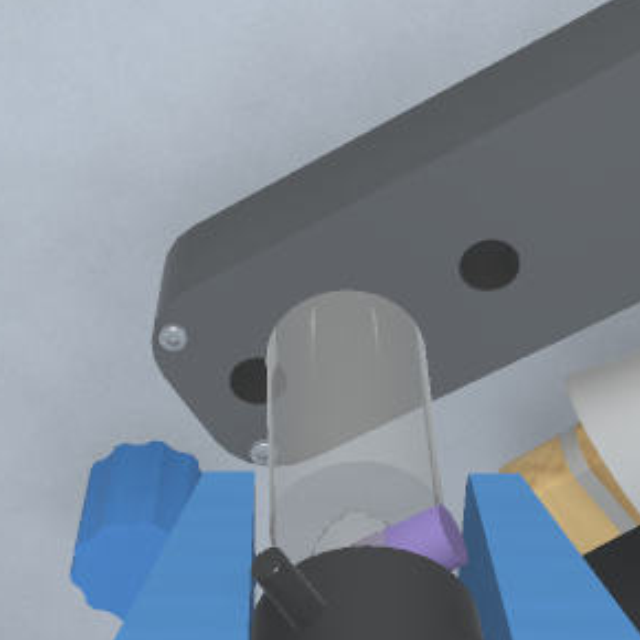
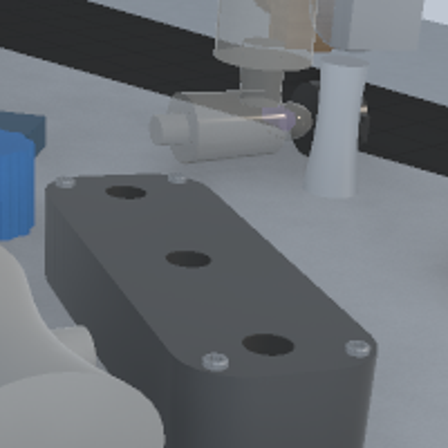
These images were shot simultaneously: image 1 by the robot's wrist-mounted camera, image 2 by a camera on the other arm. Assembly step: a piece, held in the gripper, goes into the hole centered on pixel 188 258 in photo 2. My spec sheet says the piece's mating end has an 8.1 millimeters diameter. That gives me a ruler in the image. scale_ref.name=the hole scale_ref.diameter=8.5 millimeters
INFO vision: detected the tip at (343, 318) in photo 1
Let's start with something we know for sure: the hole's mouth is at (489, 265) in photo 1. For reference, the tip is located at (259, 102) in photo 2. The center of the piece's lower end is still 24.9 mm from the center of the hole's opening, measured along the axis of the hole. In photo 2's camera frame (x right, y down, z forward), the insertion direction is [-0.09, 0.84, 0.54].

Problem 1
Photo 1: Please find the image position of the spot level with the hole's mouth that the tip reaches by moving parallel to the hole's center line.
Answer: (335, 217)
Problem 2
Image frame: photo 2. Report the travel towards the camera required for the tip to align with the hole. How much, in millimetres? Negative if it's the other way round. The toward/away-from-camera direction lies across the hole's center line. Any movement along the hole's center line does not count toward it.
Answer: 20.8
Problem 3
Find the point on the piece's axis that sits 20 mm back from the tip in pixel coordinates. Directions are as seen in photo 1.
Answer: (350, 421)
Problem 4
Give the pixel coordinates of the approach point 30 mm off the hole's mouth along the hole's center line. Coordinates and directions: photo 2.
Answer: (197, 96)
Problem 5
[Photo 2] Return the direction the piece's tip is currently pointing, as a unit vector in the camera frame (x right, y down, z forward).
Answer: [-0.09, 0.84, 0.54]
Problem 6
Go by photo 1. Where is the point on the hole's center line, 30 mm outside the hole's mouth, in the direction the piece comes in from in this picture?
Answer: (524, 395)
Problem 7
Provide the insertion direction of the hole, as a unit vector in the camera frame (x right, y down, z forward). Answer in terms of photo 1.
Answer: [0.00, -0.44, 0.90]
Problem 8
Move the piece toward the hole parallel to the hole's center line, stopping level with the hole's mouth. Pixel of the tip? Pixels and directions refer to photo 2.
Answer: (249, 227)
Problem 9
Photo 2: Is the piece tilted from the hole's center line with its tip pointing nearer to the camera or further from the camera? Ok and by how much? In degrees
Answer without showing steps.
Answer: 0.0°
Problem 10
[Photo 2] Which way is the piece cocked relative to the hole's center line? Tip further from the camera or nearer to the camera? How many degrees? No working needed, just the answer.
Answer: 0.0°
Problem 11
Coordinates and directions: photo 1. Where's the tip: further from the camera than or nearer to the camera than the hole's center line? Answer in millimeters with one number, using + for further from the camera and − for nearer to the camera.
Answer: -12.1
